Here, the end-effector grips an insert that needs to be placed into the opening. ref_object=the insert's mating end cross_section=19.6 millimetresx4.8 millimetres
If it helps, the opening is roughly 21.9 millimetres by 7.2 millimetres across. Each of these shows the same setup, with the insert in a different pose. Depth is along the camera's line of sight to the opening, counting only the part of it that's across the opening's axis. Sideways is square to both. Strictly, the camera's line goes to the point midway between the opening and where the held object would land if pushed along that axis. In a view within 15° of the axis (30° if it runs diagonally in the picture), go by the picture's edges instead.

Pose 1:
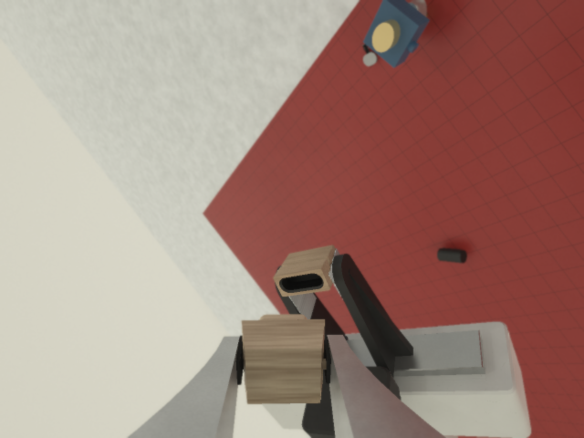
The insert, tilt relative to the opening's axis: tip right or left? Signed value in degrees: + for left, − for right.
16
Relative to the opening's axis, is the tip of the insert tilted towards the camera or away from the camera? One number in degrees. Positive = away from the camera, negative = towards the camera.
17
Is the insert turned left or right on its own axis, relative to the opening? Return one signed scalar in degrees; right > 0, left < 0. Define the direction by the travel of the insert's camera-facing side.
23
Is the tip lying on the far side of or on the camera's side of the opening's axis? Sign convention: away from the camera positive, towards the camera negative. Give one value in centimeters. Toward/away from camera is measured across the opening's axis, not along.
-0.58
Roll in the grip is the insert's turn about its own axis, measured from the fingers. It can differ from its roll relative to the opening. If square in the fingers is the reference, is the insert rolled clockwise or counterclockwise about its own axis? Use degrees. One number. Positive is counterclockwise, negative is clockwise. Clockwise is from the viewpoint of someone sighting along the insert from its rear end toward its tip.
0
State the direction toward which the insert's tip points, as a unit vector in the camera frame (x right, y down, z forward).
[-0.02, -0.34, 0.94]

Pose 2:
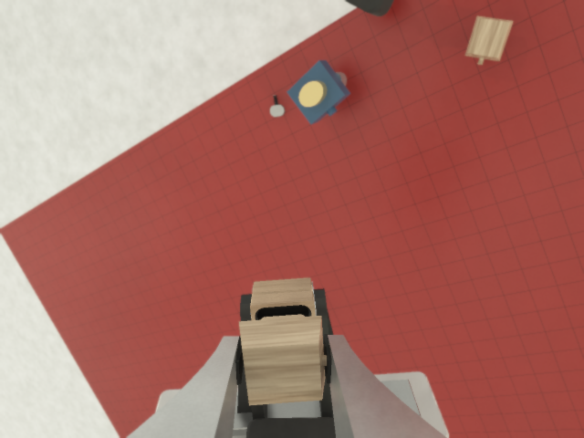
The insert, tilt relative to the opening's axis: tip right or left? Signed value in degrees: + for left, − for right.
0
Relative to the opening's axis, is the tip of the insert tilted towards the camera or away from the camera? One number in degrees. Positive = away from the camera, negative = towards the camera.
0
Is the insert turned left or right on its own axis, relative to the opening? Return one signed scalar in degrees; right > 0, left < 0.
0
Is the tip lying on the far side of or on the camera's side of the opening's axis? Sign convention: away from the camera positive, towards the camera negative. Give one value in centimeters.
-0.01
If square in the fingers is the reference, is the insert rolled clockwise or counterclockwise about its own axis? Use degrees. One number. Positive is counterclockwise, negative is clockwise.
4
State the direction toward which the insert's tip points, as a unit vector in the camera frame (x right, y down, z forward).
[-0.02, -0.30, 0.95]
